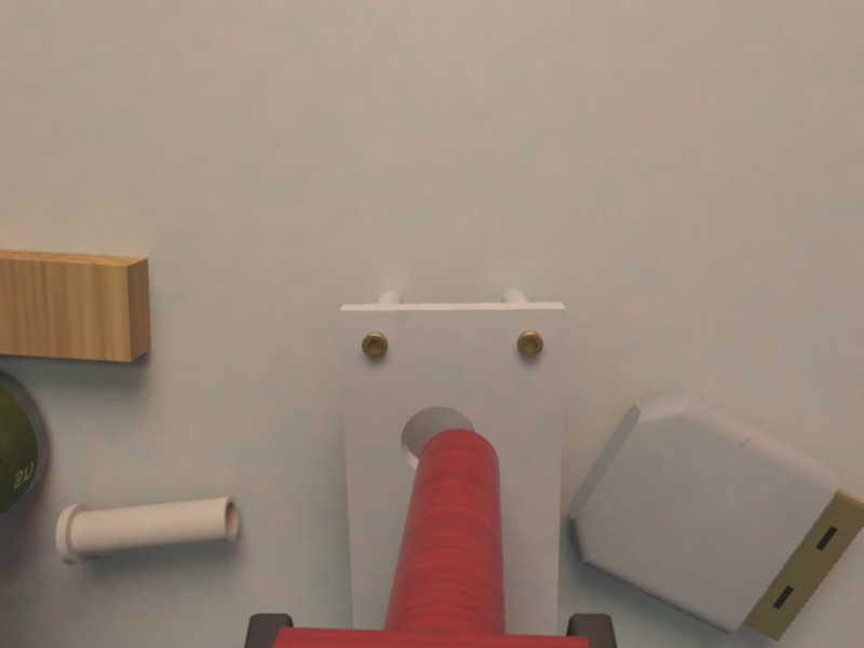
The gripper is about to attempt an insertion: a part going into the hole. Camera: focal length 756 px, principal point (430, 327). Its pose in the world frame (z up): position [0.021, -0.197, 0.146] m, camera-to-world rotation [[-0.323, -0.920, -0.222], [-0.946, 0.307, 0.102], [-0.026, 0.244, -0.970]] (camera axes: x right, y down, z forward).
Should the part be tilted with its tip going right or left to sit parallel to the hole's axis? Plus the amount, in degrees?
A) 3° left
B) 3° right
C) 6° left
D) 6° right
A

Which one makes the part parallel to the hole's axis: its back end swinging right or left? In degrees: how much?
3° right

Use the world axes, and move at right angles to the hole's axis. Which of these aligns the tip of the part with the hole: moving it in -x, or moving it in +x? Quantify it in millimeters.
0.6 mm +x

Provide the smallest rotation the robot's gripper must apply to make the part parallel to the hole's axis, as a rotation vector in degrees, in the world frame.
[3, -1, 0]

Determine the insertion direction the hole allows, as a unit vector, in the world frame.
[0.00, 0.00, -1.00]

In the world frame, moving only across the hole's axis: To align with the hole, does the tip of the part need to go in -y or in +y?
+y

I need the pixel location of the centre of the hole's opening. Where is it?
(439, 442)

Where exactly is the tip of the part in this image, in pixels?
(458, 466)

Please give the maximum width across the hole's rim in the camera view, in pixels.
76

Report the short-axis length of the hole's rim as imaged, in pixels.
70

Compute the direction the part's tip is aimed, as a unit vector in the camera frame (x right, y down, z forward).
[0.07, -0.24, 0.97]

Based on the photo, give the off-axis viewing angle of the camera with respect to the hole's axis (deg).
23

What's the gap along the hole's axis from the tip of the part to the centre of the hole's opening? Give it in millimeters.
10.4 mm

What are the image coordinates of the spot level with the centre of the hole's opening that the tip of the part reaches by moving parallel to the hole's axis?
(458, 439)

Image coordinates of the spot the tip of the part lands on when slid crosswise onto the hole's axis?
(437, 469)
